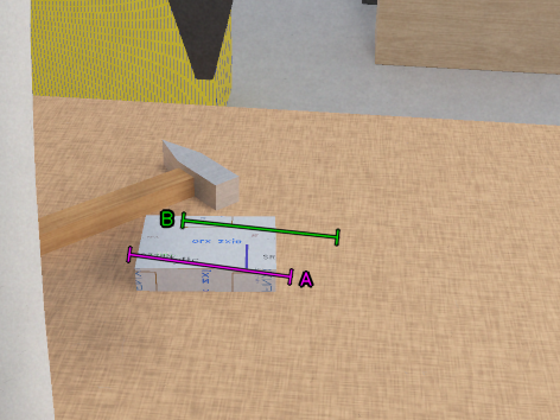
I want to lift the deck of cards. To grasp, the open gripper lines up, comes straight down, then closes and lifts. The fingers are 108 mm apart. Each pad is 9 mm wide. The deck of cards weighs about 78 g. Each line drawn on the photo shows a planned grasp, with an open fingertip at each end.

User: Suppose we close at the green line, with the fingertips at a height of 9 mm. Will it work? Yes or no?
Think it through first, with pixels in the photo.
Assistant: Open fingertips: (183, 220) and (337, 237)
Way in: clear.
The fingers overlap it by 9 mm from their tips.
They meet a corner or a slope.
That's too steep for friction to hold.
Answer: No
